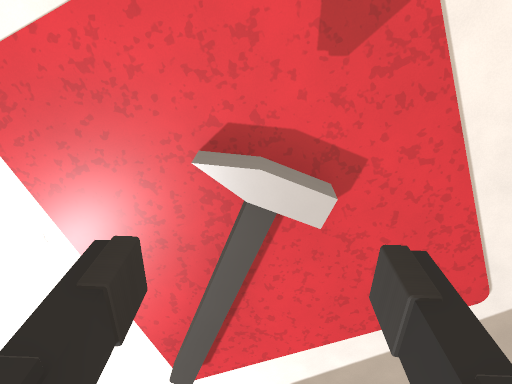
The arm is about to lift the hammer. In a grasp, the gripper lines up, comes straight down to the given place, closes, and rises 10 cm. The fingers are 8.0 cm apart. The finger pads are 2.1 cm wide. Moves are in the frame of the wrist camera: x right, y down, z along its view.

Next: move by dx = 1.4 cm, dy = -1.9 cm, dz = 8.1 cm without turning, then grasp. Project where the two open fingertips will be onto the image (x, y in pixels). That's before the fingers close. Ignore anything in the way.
(214, 203) and (348, 207)

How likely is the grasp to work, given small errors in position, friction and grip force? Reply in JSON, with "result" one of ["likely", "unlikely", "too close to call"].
{"result": "likely"}

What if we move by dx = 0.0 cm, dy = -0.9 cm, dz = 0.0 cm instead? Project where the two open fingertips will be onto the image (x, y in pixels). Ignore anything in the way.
(144, 237) and (373, 245)

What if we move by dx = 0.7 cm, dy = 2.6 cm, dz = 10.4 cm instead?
(208, 268) and (326, 272)

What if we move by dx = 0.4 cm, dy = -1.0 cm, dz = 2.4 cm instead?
(172, 229) and (362, 235)

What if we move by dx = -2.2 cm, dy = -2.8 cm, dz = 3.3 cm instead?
(120, 186) and (297, 192)
